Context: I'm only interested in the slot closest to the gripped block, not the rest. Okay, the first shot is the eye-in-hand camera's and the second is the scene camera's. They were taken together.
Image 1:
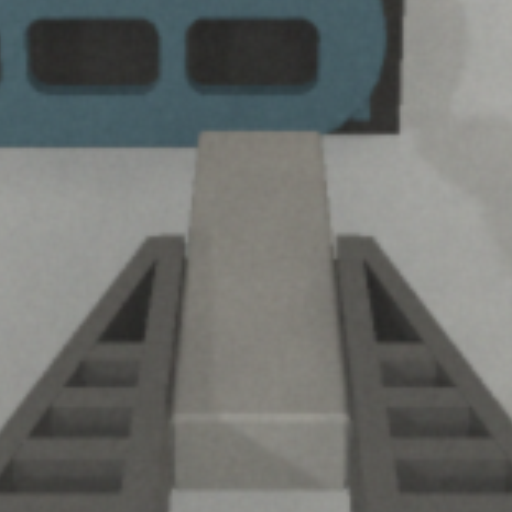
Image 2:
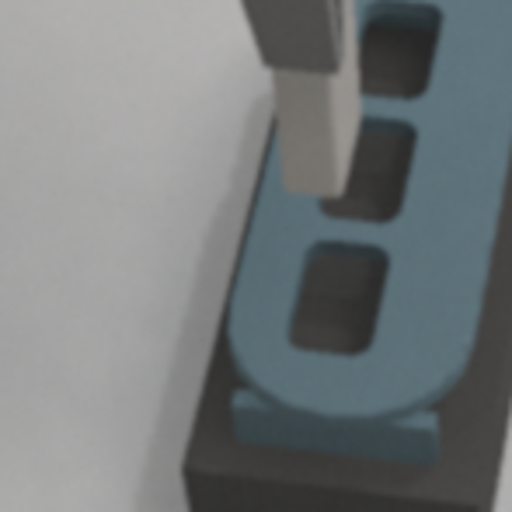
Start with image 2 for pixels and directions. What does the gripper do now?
It's lined up and straight, so slide it straight in.

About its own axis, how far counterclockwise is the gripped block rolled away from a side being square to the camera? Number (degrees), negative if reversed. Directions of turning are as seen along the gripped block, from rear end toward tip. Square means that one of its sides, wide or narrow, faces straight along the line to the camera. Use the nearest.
-15
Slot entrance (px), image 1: (252, 56)
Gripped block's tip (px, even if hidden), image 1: (260, 158)
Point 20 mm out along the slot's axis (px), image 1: (251, 107)
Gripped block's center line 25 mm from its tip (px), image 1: (260, 252)
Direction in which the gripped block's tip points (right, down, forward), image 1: [0.00, -0.31, 0.95]
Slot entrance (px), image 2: (338, 297)
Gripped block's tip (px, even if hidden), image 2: (322, 152)
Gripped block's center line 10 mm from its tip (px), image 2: (318, 108)
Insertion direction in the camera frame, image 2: [0.03, 0.61, 0.79]
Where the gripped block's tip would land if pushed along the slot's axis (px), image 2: (337, 303)
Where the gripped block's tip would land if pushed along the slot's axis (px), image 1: (260, 56)
